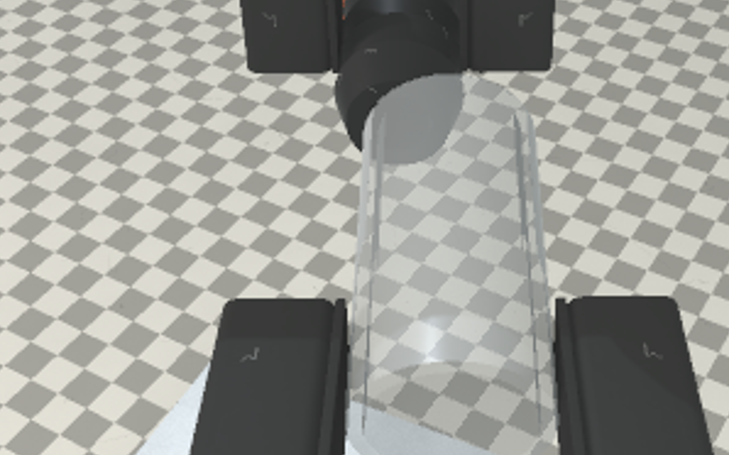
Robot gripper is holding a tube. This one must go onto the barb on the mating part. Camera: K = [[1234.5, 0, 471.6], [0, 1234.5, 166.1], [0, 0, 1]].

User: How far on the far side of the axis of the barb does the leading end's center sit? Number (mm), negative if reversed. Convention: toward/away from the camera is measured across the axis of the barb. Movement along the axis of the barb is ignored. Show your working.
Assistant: Leading end at [449, 138], barb at [398, 124]
Gap along the axis ≈ 7.2 mm
Pushed straight on, it lands at [449, 104]
Its miss has a component of 20.5 px toward the camera
Scale that way ≈ 6.29 px/mm
Offset = 20.5 / 6.29 = 3.3 mm
Answer: -3.3
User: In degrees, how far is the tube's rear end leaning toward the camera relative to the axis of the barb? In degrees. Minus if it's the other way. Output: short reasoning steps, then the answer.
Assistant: If it were straight, the tube would be seen about 37° from end-on
It's seen about 43° from end-on
Its rear end leans 43 - 37 = 6° away from the camera, so its leading end points toward the camera
Answer: -6
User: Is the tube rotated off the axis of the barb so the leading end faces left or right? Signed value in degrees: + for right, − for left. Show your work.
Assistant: Leading end at [449, 138]
30 mm back along its center line: [451, 331]
If it were straight, that would be at [450, 312]
The difference has a component of 1.4 px right
At about 9.51 px/mm, that's 1.4 / 9.51 = 0.1 mm
Its rear end leans asin(0.1 / 30) = 0° that way
Answer: 0
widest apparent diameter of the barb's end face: 105 px
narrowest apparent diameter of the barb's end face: 84 px
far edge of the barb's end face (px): [397, 165]
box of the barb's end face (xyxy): [345, 81, 449, 164]
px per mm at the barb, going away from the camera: 6.2
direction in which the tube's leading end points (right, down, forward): [-0.02, -0.70, 0.72]
